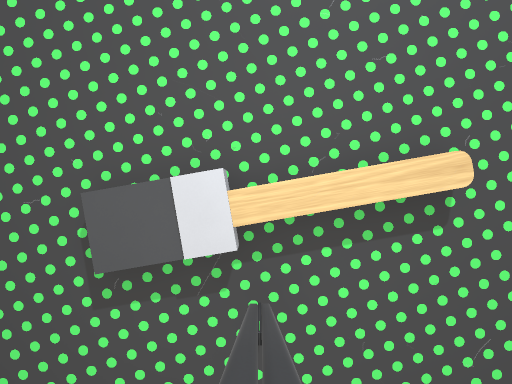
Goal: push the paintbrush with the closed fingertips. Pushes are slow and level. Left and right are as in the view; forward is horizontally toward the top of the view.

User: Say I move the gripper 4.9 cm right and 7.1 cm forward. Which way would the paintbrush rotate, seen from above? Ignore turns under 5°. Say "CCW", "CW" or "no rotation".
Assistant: CCW

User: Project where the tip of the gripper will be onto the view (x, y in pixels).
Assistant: (357, 168)

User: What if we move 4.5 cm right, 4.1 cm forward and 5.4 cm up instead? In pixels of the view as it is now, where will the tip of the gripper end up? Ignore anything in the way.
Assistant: (412, 251)

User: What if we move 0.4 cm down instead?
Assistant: (259, 304)

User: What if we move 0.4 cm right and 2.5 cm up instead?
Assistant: (269, 334)

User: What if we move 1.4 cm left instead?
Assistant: (231, 307)
